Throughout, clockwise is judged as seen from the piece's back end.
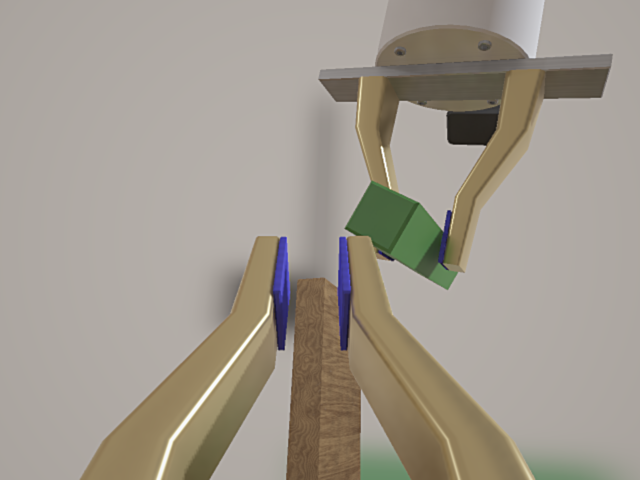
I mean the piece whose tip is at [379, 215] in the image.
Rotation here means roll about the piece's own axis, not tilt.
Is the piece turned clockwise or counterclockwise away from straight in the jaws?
Counterclockwise
